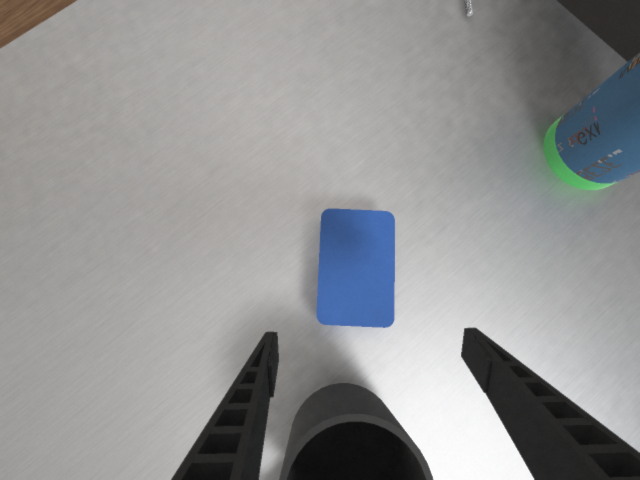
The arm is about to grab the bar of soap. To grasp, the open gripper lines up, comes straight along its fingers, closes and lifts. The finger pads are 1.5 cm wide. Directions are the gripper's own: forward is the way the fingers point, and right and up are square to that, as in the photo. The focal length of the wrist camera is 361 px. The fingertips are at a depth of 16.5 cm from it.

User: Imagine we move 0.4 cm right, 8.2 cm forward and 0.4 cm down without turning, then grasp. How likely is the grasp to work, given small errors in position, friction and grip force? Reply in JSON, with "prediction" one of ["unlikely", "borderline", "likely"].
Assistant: {"prediction": "unlikely"}

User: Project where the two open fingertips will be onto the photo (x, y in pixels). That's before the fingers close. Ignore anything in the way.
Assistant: (295, 280) and (419, 277)

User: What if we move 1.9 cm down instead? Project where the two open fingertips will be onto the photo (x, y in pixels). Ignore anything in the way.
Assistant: (281, 379) and (458, 376)

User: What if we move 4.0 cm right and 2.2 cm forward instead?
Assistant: (359, 318) and (521, 315)

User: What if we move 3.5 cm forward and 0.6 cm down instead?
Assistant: (284, 318) and (436, 315)

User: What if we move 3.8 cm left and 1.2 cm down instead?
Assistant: (197, 369) and (377, 365)
